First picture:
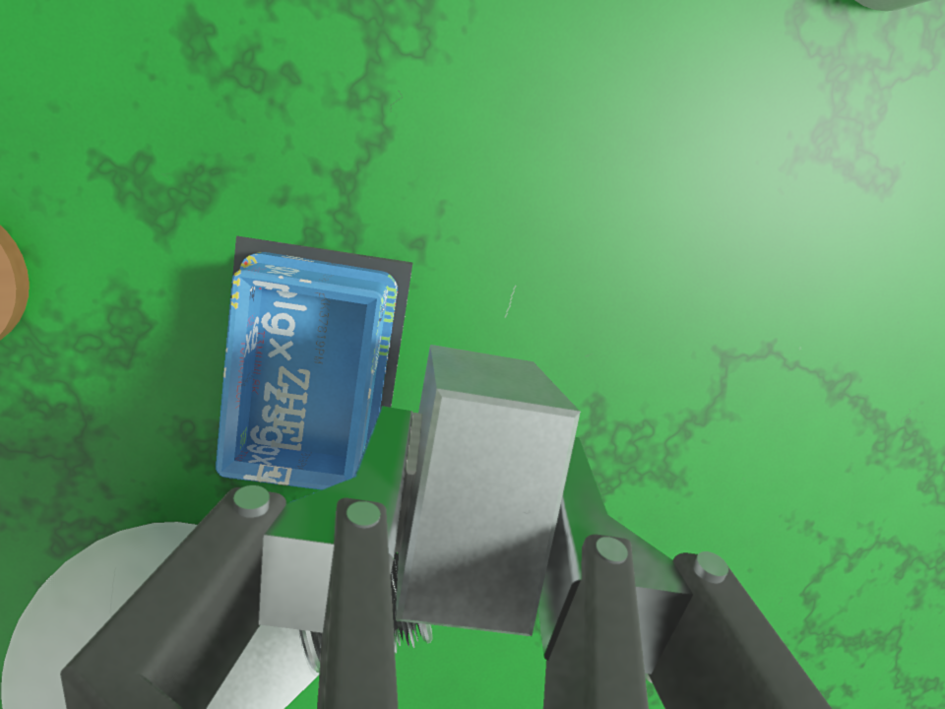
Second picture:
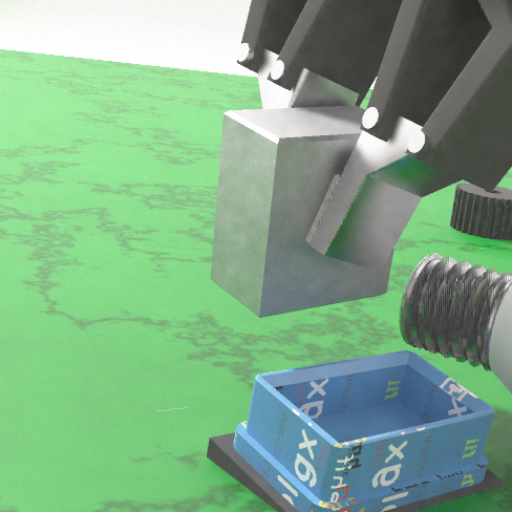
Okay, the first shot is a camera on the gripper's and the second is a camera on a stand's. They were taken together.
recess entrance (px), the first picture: (297, 387)
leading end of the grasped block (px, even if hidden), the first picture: (465, 437)
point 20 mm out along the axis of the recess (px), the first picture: (276, 419)
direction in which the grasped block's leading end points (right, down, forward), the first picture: [-0.09, -0.18, 0.98]
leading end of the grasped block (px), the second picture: (299, 289)
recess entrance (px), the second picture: (378, 393)
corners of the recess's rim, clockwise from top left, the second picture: (273, 379), (409, 356), (478, 405), (341, 436)
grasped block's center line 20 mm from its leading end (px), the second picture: (309, 210)
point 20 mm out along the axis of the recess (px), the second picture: (398, 310)
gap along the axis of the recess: 8 mm
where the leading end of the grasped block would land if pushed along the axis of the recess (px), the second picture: (293, 319)
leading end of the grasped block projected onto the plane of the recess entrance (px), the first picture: (464, 424)
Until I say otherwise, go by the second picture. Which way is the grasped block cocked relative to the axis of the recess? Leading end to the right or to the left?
right
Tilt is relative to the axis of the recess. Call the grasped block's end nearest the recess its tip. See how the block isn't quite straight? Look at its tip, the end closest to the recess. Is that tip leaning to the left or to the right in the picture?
Right
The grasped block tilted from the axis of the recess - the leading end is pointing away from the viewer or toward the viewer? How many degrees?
2° away
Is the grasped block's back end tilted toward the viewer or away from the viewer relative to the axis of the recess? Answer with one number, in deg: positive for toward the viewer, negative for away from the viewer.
+2
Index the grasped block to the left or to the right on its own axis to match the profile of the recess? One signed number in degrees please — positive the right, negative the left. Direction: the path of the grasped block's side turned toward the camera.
+1
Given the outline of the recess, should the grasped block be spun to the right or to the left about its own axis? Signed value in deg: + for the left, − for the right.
-1
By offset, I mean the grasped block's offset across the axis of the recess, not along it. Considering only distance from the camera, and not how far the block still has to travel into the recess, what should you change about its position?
Move it closer to the camera
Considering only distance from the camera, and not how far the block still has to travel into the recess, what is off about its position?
It is too far from the camera
